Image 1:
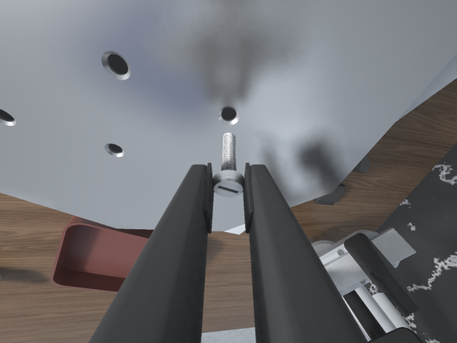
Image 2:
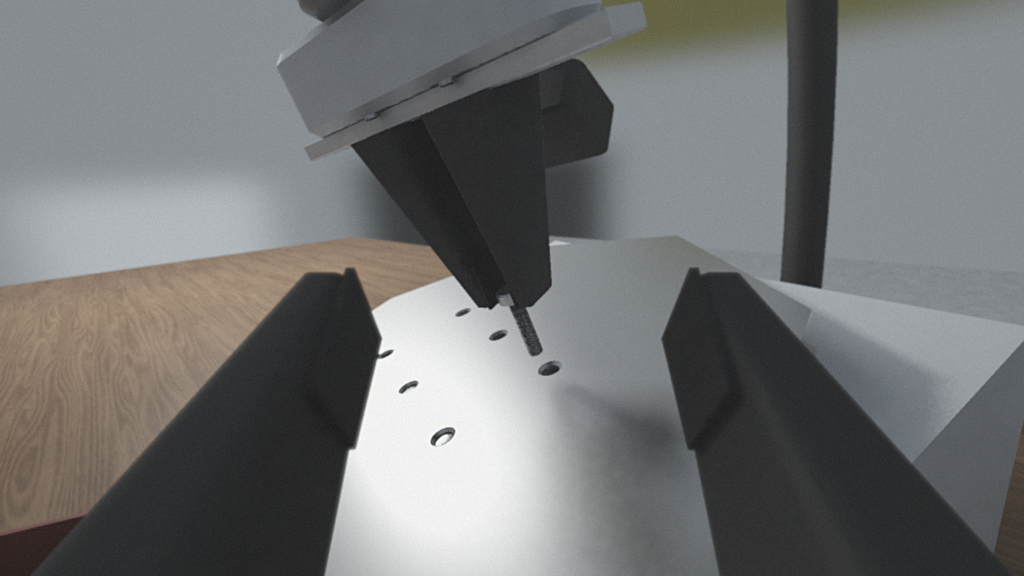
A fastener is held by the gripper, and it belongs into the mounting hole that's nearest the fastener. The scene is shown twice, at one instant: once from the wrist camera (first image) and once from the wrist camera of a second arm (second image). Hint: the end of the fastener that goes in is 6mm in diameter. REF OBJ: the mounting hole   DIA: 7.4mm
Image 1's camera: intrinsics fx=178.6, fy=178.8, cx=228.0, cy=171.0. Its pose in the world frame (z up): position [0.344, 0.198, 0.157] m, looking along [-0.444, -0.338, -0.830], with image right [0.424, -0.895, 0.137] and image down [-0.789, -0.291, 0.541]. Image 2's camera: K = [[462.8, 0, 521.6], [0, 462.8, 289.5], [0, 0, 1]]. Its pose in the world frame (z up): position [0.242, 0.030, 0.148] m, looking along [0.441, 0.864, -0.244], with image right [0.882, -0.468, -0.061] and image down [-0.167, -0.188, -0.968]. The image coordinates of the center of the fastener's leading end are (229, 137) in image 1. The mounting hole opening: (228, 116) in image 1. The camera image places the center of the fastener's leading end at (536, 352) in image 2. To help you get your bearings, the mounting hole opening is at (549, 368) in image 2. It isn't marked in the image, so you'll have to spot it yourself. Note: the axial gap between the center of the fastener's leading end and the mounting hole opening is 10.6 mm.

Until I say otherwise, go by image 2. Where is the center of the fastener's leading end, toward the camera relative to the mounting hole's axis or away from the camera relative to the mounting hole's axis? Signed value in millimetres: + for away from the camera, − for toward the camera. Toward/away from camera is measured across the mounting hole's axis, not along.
-3.2
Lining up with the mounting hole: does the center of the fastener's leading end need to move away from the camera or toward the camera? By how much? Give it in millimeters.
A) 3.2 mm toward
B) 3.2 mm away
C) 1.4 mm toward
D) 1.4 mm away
B
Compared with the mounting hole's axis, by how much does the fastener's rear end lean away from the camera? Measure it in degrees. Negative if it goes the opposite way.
0
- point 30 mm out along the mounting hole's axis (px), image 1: (229, 161)
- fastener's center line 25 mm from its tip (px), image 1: (228, 181)
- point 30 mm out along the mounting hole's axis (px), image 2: (525, 302)
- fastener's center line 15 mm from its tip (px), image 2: (522, 319)
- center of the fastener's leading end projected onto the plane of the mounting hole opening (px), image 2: (544, 374)
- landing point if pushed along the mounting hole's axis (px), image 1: (229, 123)
